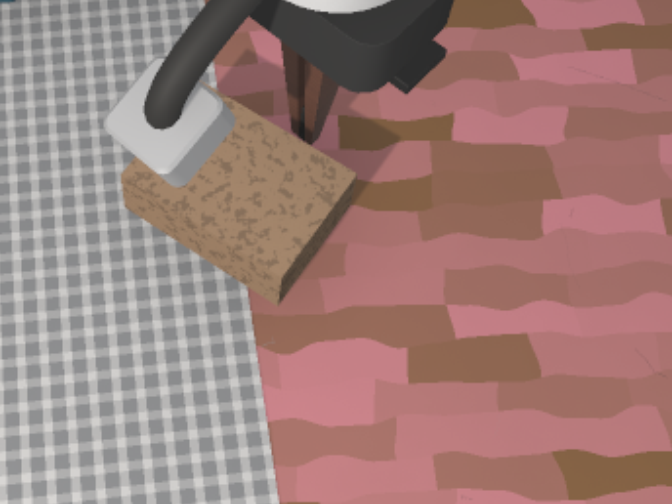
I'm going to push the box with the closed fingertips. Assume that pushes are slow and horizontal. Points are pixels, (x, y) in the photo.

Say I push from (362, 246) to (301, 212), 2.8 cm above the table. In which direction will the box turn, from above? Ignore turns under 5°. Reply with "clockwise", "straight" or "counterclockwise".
straight

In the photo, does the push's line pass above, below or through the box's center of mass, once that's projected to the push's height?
Through it

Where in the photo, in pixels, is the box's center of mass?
(237, 190)

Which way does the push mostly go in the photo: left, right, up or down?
left
